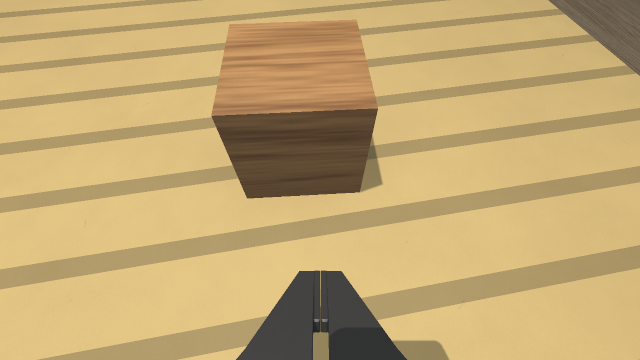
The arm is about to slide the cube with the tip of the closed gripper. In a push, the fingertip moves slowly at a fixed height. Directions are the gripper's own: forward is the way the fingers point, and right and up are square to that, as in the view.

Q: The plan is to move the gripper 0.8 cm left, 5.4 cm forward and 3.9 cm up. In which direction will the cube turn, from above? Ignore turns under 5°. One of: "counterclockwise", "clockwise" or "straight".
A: straight

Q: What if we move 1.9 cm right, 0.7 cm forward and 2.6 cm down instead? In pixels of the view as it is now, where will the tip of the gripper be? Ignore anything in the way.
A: (369, 318)
